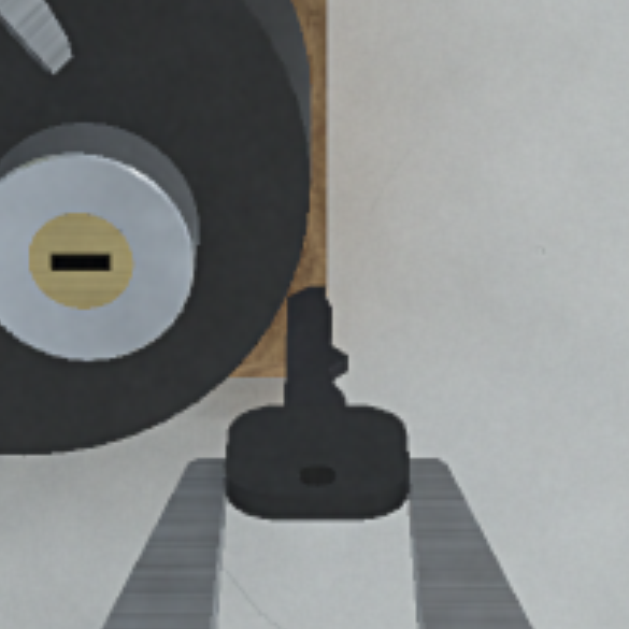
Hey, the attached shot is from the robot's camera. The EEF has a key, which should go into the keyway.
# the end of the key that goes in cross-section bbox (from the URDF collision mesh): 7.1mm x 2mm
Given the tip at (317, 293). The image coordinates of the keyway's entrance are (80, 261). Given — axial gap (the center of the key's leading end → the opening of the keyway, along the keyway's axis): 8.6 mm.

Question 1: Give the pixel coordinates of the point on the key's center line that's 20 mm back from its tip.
(317, 369)
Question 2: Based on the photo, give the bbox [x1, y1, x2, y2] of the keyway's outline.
[49, 252, 112, 270]
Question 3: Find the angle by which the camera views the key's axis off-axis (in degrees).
25
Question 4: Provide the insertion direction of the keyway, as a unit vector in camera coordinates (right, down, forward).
[0.00, -0.51, 0.86]
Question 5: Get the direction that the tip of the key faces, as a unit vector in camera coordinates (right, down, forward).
[0.00, -0.51, 0.86]
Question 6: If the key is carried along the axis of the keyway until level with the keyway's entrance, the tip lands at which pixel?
(317, 263)
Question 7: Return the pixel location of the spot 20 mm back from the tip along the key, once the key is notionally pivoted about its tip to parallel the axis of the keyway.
(317, 369)
